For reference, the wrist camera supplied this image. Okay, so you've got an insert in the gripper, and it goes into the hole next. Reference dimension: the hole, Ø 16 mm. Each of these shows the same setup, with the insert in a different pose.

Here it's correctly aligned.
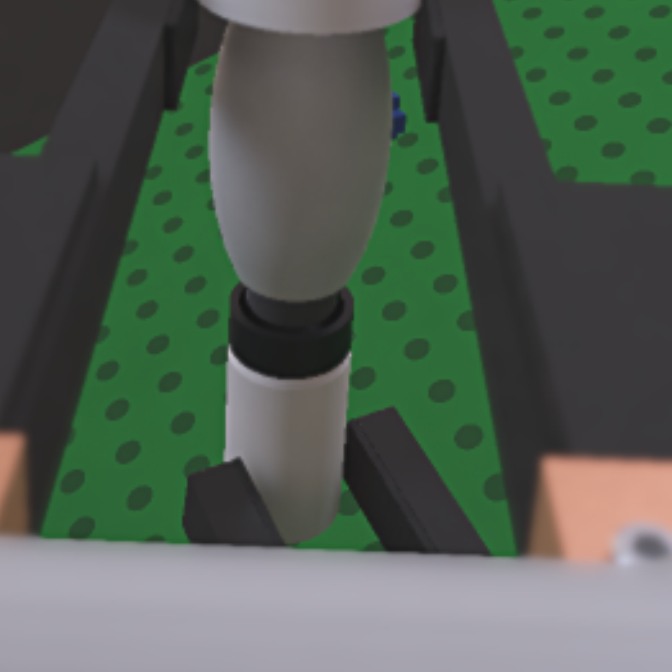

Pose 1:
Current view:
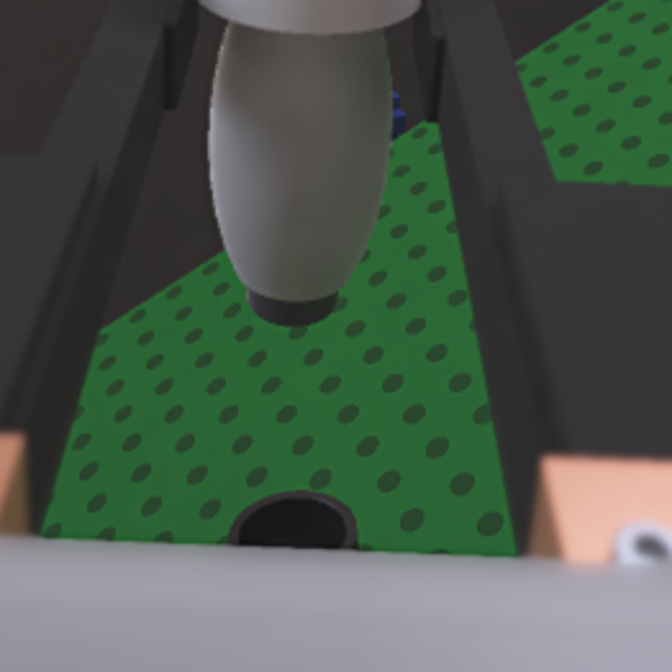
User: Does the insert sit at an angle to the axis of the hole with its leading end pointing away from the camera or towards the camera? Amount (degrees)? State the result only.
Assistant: 8 deg away
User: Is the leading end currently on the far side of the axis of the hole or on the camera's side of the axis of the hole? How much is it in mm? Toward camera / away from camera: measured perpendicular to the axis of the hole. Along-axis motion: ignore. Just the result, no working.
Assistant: 14.0 mm to the far side
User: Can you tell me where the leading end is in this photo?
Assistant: (292, 300)
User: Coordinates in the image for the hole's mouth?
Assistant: (292, 532)

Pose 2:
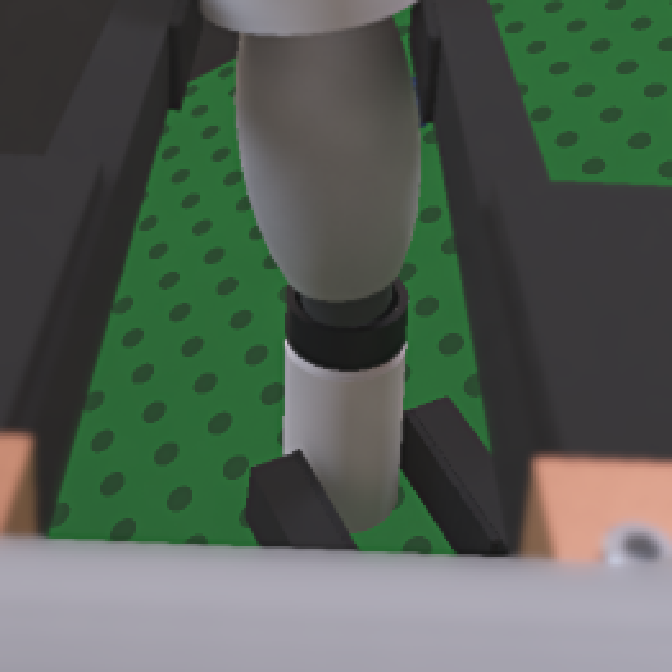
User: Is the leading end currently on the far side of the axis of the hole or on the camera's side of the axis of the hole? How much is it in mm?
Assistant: 2.8 mm to the camera's side
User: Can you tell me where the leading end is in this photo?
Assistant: (347, 300)
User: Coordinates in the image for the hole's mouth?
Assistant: (347, 294)

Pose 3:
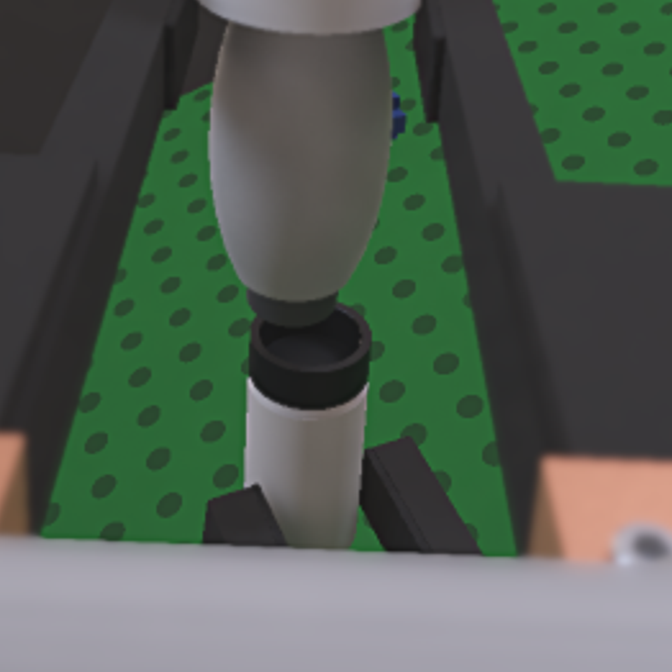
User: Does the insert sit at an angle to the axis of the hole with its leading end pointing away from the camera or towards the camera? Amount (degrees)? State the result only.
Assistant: 0 deg
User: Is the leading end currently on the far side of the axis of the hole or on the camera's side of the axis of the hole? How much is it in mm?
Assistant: 2.0 mm to the camera's side
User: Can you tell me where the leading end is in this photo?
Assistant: (292, 300)
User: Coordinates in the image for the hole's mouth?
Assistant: (310, 332)

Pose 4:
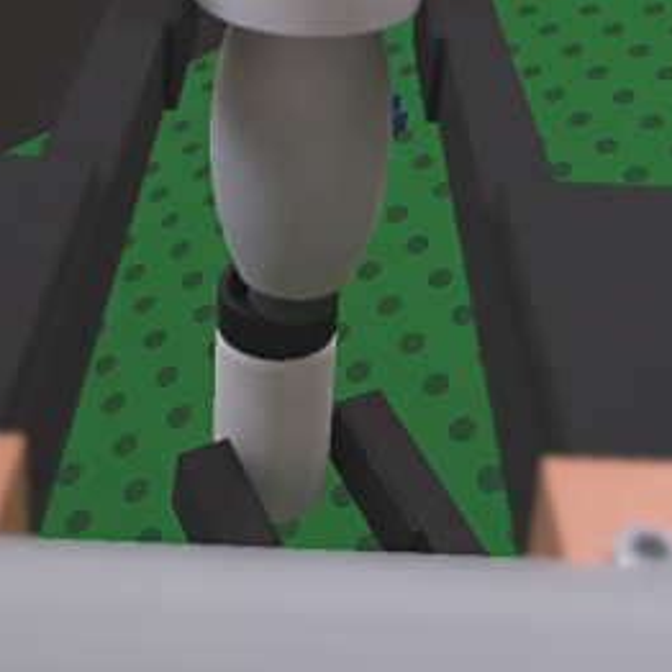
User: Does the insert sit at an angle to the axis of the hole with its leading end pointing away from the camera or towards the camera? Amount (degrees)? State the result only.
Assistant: 1 deg away
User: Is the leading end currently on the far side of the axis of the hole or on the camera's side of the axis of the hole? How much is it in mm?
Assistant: 3.7 mm to the camera's side
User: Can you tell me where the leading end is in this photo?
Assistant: (294, 297)
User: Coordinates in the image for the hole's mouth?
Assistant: (278, 284)

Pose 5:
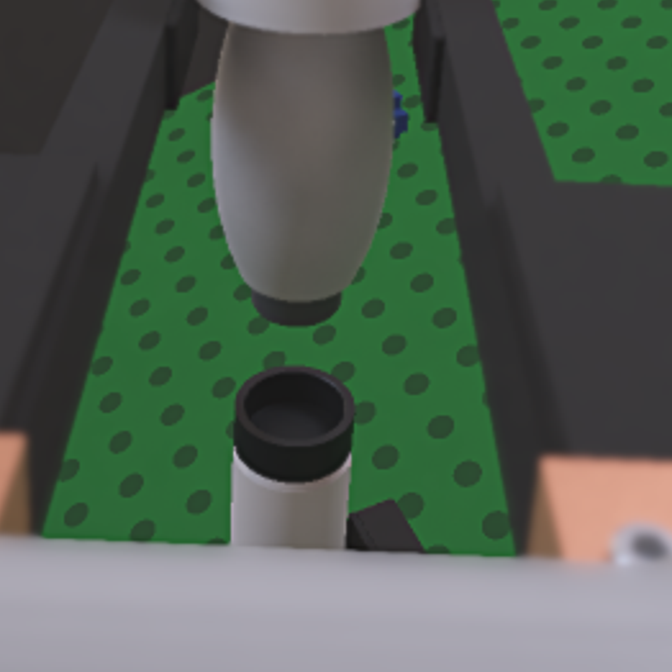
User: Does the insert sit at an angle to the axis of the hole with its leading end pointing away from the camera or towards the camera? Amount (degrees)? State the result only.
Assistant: 0 deg
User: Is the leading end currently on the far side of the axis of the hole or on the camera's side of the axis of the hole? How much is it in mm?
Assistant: 0.1 mm to the camera's side
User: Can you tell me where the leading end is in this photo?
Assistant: (296, 300)
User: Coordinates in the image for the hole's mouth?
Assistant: (295, 404)

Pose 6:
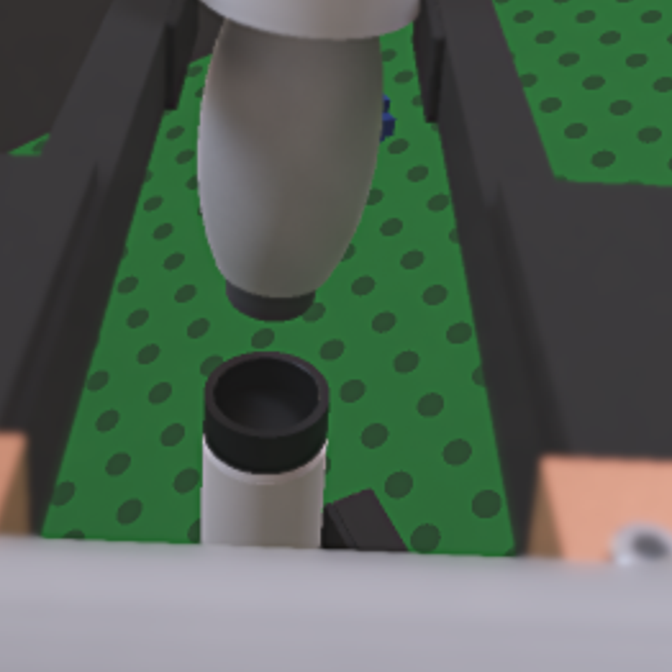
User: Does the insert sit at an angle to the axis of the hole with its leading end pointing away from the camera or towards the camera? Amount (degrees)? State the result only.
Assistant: 0 deg
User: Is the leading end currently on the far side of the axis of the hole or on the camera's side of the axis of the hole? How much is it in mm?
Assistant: 7.7 mm to the far side
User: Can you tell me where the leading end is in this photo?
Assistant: (269, 294)
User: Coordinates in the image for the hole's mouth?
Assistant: (267, 391)

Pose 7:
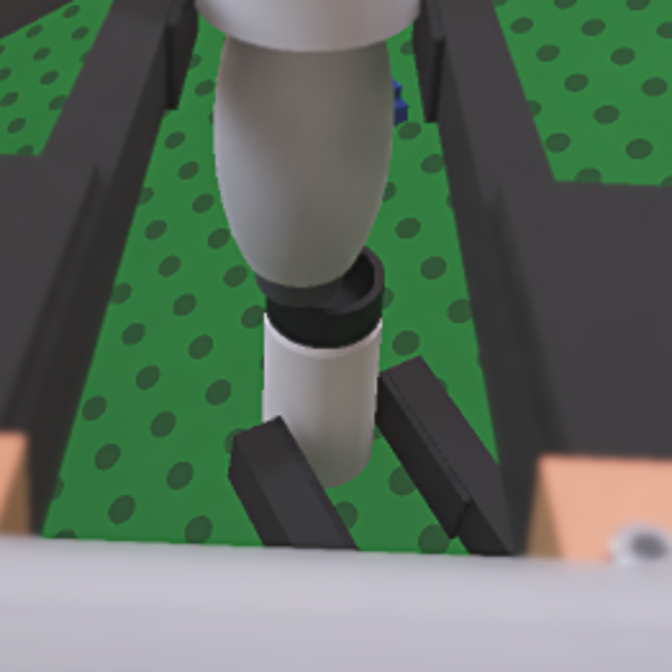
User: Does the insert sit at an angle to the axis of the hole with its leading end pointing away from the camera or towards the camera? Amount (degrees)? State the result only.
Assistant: 0 deg
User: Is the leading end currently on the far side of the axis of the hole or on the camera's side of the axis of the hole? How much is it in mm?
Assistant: 2.2 mm to the camera's side
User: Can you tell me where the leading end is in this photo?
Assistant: (298, 278)
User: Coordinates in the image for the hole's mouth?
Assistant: (325, 272)
